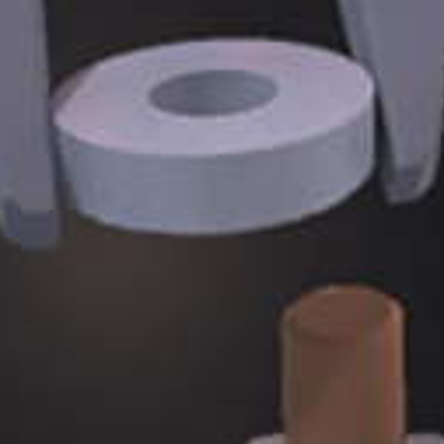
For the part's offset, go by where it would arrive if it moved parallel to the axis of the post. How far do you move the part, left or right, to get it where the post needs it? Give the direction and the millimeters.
7.8 mm right

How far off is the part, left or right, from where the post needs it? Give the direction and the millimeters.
7.8 mm left

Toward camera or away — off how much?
3.6 mm away from the camera.
